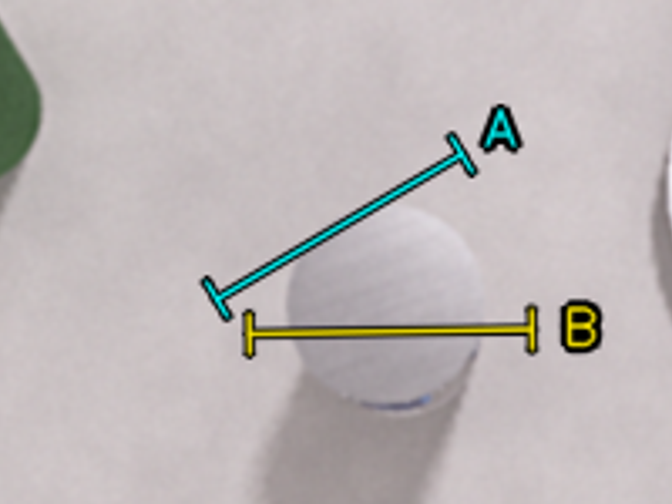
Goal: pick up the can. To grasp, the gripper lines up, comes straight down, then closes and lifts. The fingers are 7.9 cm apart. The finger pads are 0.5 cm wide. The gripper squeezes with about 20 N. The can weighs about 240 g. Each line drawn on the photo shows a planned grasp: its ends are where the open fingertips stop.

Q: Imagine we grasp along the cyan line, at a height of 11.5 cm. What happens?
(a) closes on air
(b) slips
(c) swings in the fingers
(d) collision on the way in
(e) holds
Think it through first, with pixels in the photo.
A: Open fingertips: (216, 299) and (461, 154)
Way in: clear.
The fingers overlap it by 1.9 cm from their tips.
They meet a corner or a slope.
That's too steep for friction to hold.
Answer: b
